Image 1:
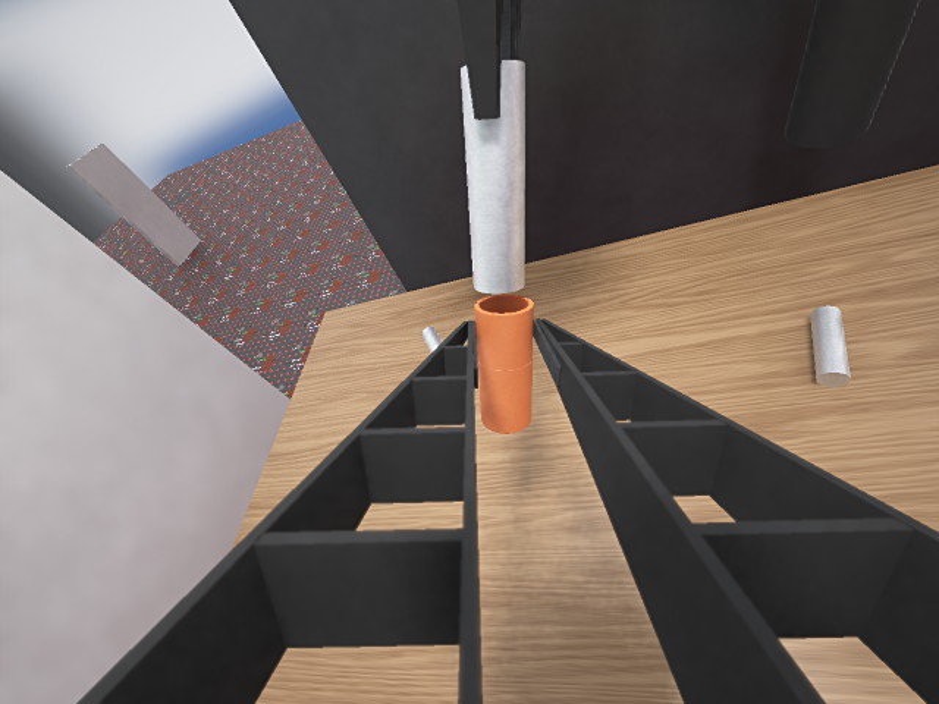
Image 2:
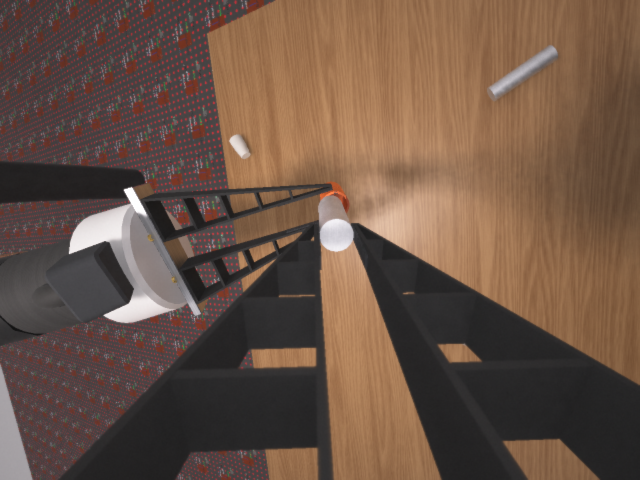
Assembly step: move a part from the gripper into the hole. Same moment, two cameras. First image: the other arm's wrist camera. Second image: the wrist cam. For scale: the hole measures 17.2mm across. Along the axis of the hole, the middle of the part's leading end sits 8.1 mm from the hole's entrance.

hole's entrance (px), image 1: (503, 304)
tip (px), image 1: (498, 285)
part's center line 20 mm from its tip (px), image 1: (497, 222)
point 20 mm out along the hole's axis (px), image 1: (502, 245)
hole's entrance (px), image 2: (335, 205)
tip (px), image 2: (330, 207)
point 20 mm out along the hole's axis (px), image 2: (337, 212)
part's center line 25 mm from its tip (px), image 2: (332, 216)
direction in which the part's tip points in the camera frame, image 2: [-0.01, -0.35, 0.94]
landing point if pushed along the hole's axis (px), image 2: (329, 204)
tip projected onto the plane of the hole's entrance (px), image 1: (499, 308)
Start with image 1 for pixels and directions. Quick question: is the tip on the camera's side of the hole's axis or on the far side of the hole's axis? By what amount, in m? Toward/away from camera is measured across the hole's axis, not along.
0.0038 m to the camera's side
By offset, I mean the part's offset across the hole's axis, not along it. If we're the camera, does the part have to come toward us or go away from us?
away from us
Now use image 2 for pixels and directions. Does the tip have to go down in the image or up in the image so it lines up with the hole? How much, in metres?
0.0006 m down
